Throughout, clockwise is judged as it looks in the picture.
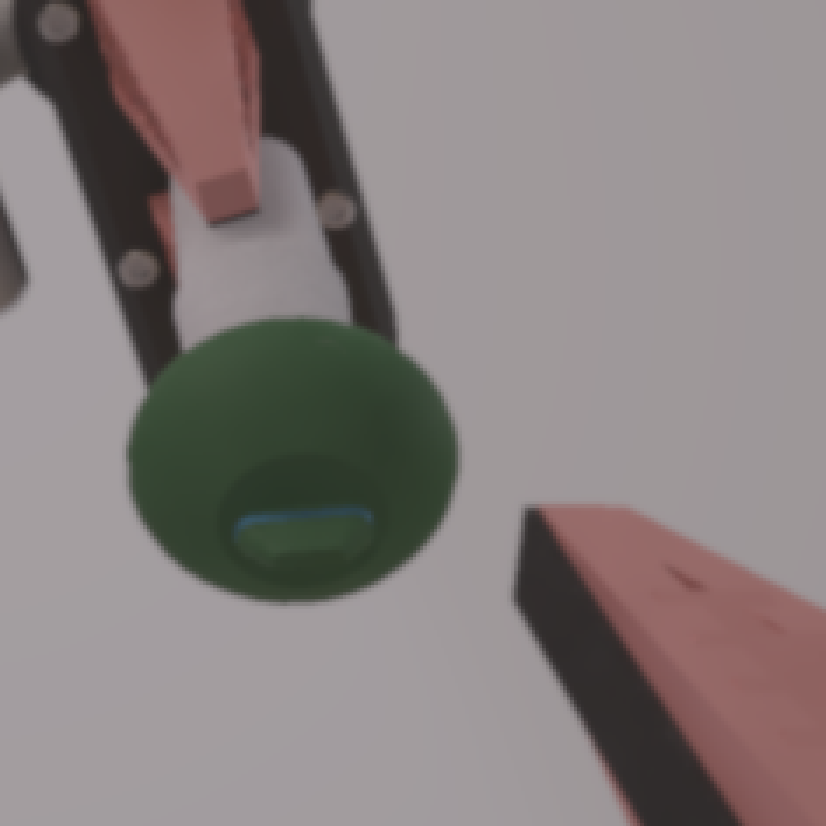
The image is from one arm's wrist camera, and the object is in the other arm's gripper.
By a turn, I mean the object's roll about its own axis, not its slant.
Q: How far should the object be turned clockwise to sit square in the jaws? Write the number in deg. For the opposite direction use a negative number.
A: -10.4
